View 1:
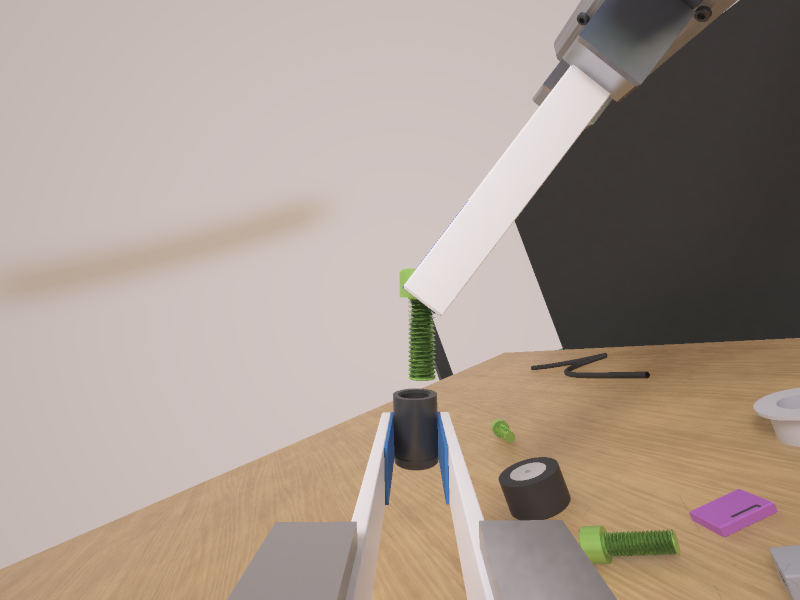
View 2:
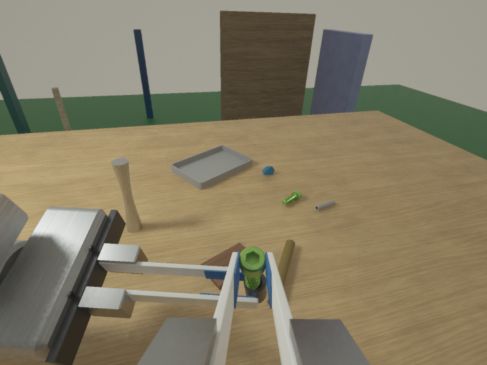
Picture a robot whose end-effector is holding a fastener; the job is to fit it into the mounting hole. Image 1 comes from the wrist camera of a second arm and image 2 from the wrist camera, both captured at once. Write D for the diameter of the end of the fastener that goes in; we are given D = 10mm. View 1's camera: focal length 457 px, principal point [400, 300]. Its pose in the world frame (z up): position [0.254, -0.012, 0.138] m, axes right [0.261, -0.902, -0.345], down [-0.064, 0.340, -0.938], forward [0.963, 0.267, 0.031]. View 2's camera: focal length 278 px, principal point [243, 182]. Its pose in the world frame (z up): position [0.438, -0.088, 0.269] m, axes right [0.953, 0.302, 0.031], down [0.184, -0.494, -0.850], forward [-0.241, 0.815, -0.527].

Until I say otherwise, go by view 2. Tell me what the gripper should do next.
Swing the fastener's tail end 2° left, pivoting on its tip. Shift the fastener 1.5 mm right and 2.5 mm away from the camera. Then slide it straight in.
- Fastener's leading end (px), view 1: [422, 378]
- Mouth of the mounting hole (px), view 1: [414, 393]
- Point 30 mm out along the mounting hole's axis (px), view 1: [412, 310]
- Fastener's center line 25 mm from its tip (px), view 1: [421, 308]
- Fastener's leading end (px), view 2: [252, 282]
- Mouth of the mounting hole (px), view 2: [254, 281]
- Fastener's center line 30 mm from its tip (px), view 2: [252, 264]
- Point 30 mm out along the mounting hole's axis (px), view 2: [252, 263]
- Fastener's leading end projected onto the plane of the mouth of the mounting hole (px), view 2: [253, 285]
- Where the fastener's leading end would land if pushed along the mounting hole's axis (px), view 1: [422, 394]
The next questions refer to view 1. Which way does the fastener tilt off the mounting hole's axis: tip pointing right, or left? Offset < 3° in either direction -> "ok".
ok
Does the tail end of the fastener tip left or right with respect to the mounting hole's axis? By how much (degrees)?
Right, 1°
